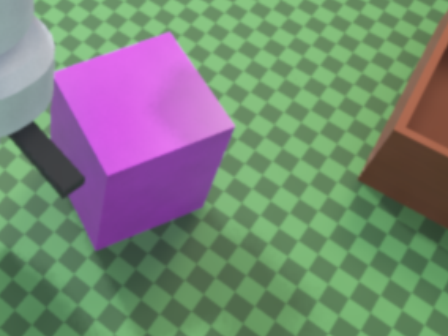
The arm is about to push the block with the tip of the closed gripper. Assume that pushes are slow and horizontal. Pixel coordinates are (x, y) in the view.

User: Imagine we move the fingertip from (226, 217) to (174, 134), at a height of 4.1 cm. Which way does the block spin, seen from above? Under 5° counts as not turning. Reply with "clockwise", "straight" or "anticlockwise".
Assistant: anticlockwise
